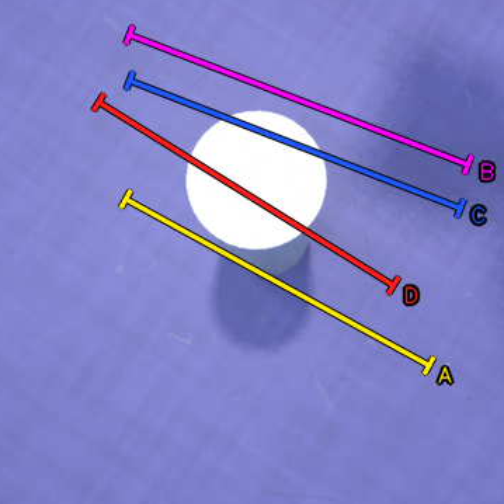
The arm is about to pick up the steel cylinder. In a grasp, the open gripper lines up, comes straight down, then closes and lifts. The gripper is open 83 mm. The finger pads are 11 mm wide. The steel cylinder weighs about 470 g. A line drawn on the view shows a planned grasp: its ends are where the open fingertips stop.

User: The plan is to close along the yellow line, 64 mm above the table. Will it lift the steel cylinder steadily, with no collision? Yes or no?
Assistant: No
